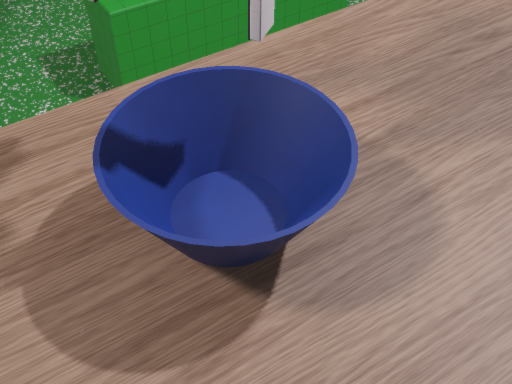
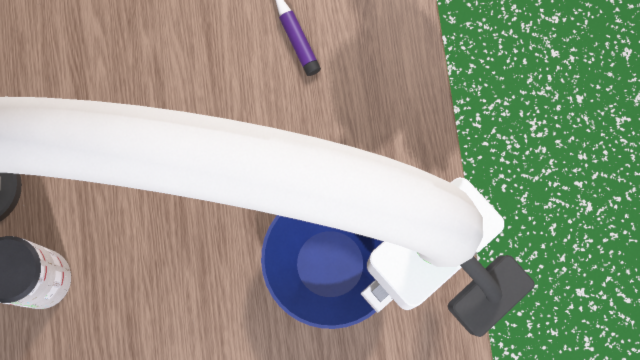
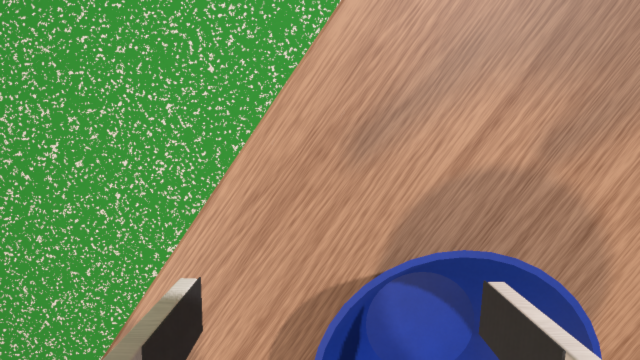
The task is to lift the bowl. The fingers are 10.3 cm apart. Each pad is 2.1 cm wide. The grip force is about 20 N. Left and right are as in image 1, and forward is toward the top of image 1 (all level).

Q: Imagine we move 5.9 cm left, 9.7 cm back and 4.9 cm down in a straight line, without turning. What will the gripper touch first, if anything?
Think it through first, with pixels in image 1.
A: Path of the gripper's tip: (177, 12) to (61, 182)
Height above the table: 9.4 cm to 4.6 cm
After 11.8 cm, a finger hits the bowl at (138, 214).
Answer: The bowl
